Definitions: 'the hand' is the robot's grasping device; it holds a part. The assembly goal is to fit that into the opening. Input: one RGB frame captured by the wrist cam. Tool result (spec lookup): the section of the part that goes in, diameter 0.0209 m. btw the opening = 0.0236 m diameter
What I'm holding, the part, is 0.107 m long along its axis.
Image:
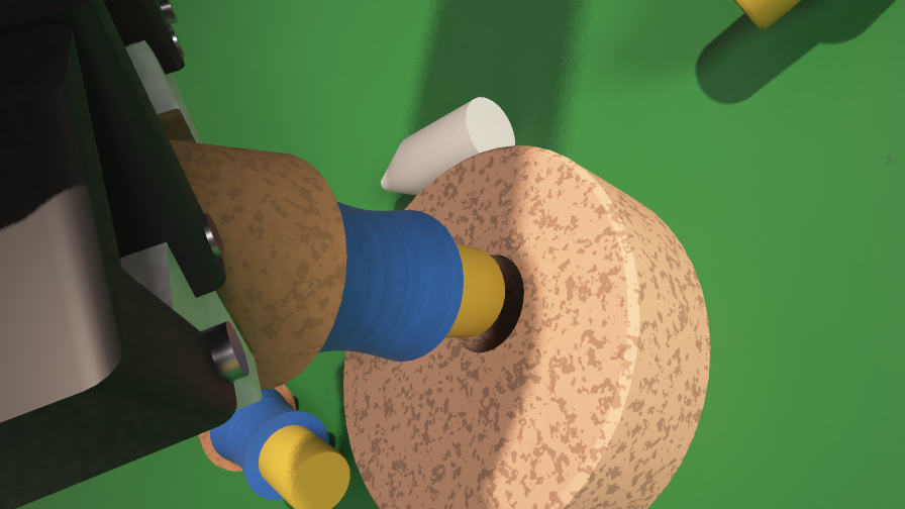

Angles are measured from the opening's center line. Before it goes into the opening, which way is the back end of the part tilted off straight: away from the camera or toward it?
The back end is tilted 15° toward the camera.

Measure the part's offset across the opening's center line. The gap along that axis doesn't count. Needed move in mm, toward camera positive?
1.5 mm

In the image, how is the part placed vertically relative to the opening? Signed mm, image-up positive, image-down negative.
+1.0 mm

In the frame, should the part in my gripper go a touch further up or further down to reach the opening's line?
down

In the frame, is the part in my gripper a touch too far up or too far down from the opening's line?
up

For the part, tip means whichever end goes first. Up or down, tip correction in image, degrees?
Down 7°

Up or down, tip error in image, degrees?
Up 7°

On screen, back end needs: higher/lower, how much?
Higher, 7°
